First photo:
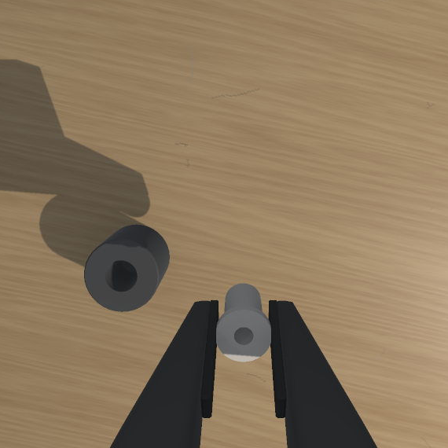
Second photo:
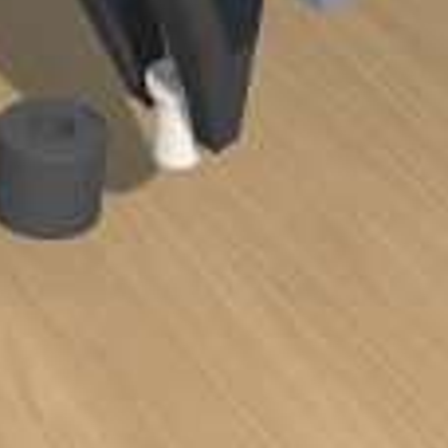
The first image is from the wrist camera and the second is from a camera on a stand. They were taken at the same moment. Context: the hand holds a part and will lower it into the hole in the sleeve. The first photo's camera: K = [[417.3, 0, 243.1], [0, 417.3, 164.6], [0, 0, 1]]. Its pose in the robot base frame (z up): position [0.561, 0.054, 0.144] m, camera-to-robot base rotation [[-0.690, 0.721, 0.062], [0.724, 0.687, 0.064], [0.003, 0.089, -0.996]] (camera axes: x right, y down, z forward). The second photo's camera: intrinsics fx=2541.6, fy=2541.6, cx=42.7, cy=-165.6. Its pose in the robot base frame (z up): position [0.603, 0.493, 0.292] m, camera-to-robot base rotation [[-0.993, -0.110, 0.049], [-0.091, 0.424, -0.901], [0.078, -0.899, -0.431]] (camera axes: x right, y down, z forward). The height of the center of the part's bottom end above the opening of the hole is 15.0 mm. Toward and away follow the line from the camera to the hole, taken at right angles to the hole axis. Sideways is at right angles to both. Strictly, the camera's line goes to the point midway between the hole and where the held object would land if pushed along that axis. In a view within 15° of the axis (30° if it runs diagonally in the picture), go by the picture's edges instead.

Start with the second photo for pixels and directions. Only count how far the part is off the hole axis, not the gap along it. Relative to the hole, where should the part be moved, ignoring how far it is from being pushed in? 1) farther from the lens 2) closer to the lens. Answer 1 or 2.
1
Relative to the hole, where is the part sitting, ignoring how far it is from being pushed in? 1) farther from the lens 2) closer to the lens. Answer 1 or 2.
2
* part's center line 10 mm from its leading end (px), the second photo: x=179, y=108
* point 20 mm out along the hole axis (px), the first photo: x=98, y=303
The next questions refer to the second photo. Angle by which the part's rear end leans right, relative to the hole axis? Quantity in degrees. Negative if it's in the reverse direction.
-3
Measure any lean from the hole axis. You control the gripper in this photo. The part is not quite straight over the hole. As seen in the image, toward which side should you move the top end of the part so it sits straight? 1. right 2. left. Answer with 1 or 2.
1
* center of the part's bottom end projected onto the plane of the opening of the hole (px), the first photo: x=242, y=280
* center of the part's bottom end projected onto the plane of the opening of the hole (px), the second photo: x=169, y=219
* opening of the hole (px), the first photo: x=121, y=276
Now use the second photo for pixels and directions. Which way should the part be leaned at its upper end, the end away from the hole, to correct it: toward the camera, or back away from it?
Back away from it
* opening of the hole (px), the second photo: x=51, y=126
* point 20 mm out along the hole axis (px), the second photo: x=60, y=40
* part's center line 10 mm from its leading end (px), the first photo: x=243, y=319
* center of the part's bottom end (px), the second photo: x=176, y=152
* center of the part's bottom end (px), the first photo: x=243, y=300
